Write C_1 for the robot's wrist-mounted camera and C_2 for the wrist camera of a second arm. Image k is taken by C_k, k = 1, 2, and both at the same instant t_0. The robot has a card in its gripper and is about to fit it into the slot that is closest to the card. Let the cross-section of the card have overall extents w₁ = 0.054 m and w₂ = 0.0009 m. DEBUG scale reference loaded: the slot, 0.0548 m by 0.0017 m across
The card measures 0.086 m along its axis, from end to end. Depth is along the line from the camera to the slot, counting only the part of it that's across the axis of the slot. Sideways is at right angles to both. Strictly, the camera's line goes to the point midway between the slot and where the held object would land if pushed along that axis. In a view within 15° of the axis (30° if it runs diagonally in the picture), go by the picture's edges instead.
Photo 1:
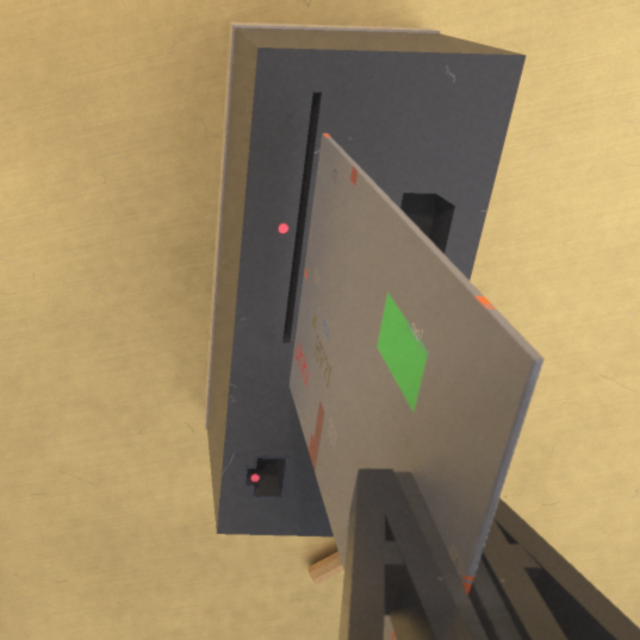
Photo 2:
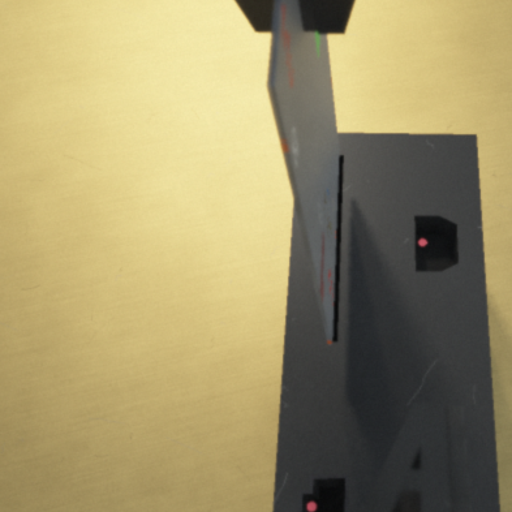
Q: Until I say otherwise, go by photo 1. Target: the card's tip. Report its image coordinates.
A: (306, 270)

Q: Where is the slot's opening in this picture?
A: (300, 228)

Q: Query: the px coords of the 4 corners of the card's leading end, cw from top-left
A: (321, 140), (325, 140), (293, 379), (289, 379)

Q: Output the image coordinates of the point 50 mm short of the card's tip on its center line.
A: (368, 403)

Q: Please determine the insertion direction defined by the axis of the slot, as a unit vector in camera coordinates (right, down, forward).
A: [0.01, -0.48, 0.88]

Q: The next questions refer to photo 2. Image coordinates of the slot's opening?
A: (337, 242)

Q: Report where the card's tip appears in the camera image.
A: (334, 240)

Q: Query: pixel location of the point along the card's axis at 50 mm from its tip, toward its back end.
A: (314, 104)

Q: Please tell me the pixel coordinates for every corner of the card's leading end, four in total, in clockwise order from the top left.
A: (335, 152), (339, 152), (332, 339), (328, 339)

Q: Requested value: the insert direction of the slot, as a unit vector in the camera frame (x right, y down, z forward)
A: [-0.04, 0.39, 0.92]

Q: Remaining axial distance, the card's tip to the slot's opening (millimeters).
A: 11 mm

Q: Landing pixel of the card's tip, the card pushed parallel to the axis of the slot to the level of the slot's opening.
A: (337, 260)

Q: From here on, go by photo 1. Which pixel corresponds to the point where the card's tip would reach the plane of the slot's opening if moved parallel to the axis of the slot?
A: (297, 251)

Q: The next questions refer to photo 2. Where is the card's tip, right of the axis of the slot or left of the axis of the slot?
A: Left

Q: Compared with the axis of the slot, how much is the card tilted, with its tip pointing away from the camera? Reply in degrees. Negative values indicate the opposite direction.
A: 0

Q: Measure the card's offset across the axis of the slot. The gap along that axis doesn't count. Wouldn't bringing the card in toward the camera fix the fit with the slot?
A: No

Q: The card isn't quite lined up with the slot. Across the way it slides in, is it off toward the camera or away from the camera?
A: toward
